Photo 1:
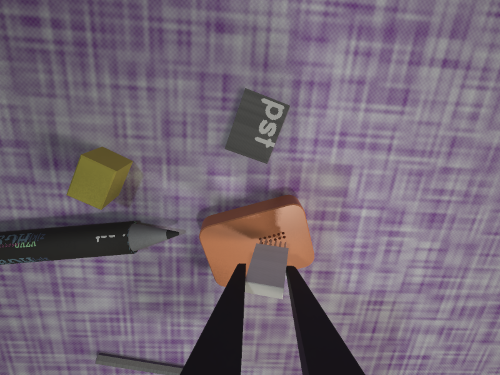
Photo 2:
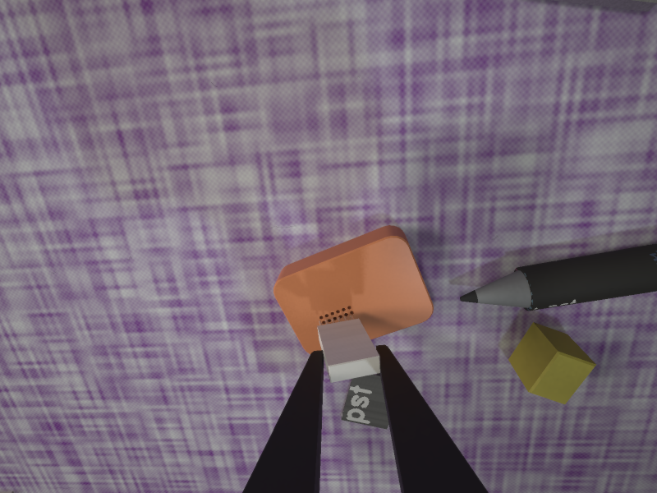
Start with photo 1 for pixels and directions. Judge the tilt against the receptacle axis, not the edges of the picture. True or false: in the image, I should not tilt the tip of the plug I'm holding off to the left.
False
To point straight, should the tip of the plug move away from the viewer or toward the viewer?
away
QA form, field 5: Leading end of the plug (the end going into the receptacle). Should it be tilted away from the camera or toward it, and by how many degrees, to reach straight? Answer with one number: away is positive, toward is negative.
2°
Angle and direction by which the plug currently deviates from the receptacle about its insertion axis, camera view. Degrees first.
18° clockwise
